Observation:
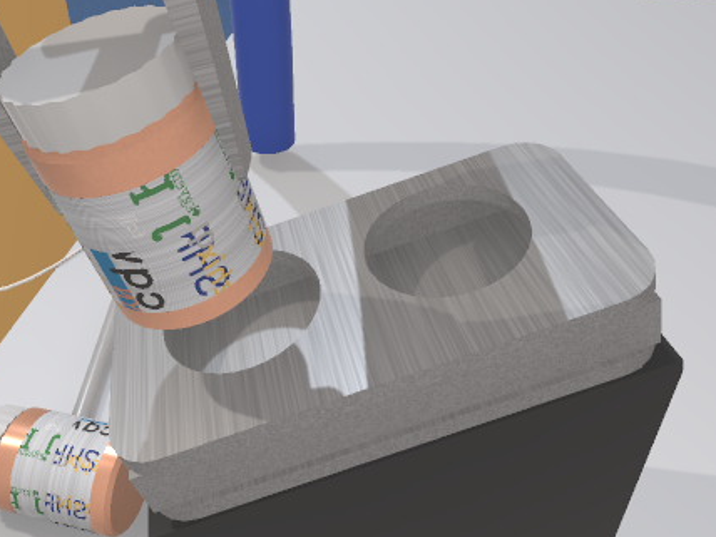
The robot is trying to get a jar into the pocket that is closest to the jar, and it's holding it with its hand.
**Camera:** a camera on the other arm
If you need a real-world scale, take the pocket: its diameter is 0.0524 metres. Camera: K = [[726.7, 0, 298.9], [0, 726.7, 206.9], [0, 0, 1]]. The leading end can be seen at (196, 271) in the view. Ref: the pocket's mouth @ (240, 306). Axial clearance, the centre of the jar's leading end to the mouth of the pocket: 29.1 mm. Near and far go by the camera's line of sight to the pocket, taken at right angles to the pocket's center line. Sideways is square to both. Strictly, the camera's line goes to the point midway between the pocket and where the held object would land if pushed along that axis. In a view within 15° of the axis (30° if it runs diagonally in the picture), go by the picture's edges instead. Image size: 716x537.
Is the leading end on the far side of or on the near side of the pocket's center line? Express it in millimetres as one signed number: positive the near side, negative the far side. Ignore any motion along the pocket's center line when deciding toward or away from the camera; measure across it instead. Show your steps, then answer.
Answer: Leading end at (196, 271), pocket at (240, 306)
Gap along the axis ≈ 29.1 mm
Pushed straight in, it lands at (231, 339)
Its miss has a component of 24.9 px to the near side
Scale that way ≈ 2.18 px/mm
Offset = 24.9 / 2.18 = 11.4 mm
=> 11.4

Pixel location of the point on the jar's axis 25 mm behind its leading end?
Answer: (163, 203)

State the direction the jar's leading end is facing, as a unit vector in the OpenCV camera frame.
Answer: [0.26, 0.76, 0.60]

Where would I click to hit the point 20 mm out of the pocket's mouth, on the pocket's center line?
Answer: (219, 261)

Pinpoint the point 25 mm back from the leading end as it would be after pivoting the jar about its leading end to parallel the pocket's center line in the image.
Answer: (161, 202)
